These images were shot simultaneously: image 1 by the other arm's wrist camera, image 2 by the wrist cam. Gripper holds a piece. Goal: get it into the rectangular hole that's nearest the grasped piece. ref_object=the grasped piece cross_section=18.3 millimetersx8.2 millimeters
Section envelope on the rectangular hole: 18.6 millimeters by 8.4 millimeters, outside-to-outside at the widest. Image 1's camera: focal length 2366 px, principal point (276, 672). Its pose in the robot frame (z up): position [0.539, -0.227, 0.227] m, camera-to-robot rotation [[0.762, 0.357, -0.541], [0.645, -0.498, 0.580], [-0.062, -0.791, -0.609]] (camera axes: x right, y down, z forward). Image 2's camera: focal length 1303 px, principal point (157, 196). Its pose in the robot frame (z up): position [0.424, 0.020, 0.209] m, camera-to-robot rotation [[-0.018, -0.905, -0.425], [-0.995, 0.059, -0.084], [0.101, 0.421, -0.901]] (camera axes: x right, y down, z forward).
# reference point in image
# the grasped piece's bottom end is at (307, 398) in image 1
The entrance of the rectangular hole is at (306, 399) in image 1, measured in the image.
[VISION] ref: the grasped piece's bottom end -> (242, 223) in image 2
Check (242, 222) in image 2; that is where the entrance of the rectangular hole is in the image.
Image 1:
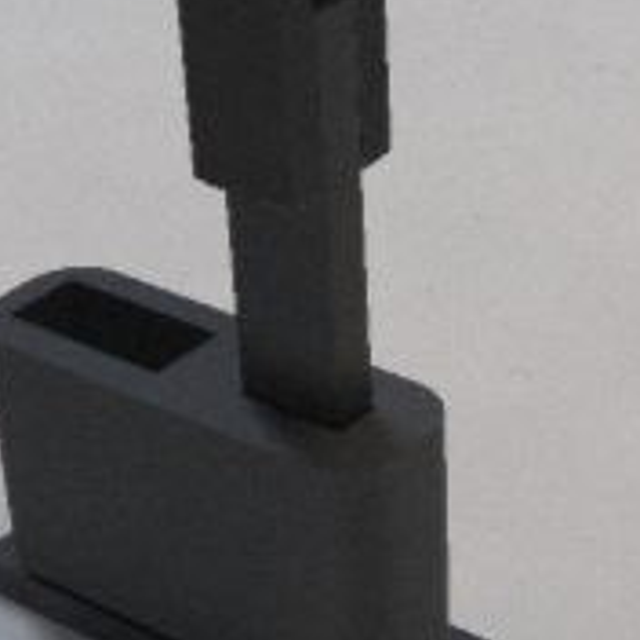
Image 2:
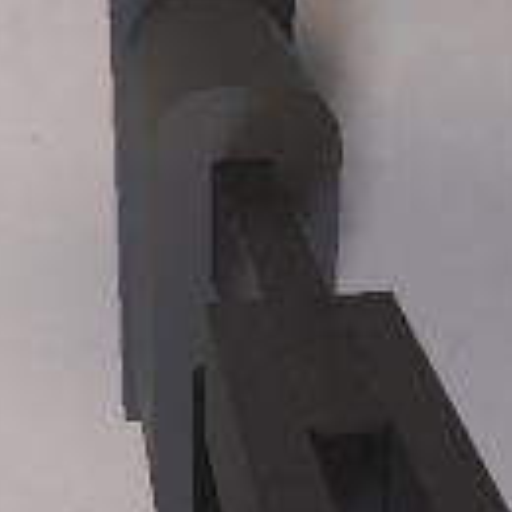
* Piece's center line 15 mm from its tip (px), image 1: (300, 306)
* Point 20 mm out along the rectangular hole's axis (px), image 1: (299, 275)
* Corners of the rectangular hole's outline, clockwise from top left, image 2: (212, 163), (273, 159), (271, 279), (212, 283)
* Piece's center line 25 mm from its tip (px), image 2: (276, 314)
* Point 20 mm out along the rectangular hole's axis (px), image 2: (267, 293)
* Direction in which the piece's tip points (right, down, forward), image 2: [-0.11, -0.42, 0.90]
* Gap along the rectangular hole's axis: 0.2 mm
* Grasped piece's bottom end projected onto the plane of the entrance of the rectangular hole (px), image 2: (242, 222)
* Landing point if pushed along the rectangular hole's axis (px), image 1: (307, 399)
